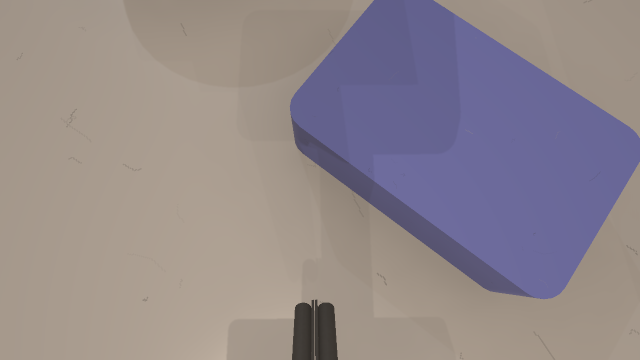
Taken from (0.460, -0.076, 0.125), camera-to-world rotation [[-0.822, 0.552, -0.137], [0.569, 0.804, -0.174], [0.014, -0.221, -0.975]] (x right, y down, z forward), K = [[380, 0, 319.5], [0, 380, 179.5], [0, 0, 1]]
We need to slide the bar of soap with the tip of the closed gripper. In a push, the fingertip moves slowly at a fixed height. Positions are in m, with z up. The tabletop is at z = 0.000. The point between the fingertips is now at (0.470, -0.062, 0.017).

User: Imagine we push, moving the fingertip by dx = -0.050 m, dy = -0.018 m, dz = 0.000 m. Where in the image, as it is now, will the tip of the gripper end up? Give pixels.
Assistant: (422, 174)

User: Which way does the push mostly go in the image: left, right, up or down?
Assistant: up

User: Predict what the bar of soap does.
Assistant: It slides along with almost no turn.
